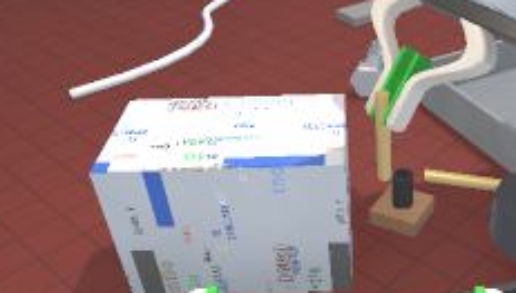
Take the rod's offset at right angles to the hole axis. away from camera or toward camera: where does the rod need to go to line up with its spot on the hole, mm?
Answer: away from camera, 5.7 mm
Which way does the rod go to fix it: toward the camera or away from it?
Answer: Away from the camera, 5.7 mm.
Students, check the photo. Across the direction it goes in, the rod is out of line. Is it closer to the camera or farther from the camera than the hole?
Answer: Closer
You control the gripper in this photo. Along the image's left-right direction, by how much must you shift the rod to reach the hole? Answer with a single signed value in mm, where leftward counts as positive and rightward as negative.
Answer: -7.6 mm
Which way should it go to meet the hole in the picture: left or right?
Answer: Right
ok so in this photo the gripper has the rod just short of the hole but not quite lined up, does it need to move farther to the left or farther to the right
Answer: farther to the right
